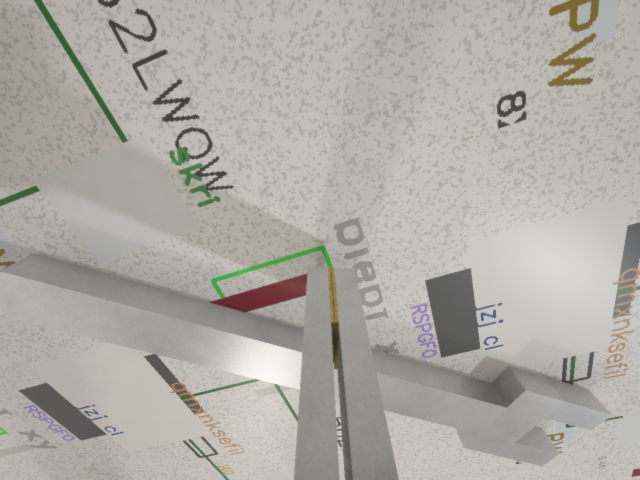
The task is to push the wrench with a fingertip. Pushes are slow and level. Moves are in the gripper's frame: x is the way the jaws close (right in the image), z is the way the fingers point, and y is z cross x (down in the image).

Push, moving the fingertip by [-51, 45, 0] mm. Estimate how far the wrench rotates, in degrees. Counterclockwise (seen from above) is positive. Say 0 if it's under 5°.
15

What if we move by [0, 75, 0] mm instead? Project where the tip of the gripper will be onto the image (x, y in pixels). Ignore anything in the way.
[328, 406]
